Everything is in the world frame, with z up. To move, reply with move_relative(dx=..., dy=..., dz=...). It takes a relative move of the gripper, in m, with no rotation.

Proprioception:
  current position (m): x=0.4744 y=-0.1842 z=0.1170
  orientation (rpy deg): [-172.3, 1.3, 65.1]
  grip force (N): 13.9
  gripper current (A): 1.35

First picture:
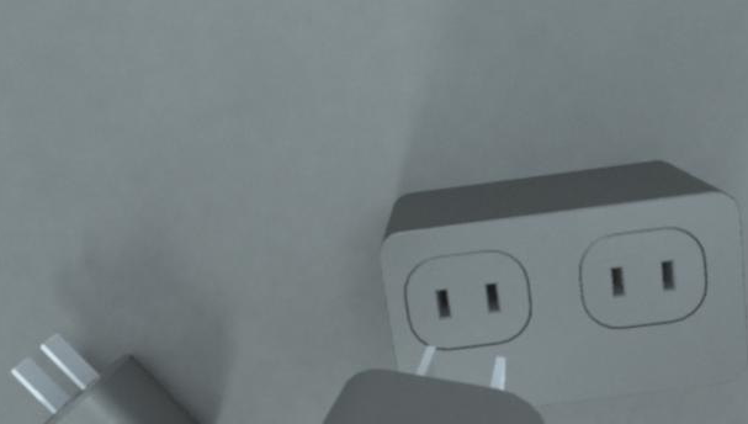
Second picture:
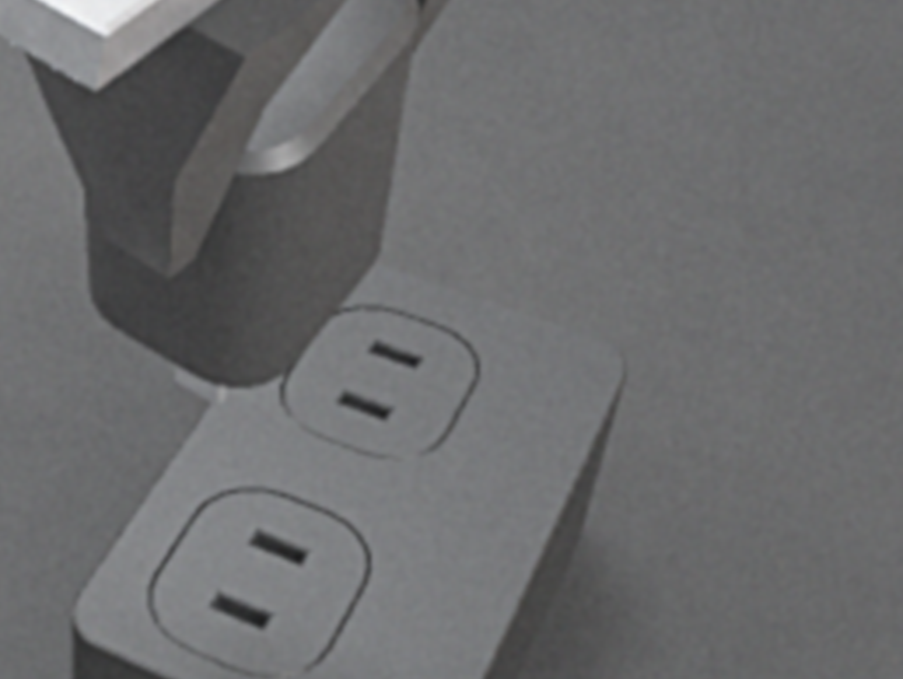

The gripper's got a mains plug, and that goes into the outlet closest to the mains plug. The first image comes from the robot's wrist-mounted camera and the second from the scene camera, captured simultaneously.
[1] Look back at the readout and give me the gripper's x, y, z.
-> x=0.4744 y=-0.1842 z=0.1170
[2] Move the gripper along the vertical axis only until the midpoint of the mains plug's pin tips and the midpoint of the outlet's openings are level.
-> move_relative(dx=0.0000, dy=0.0000, dz=-0.0393)
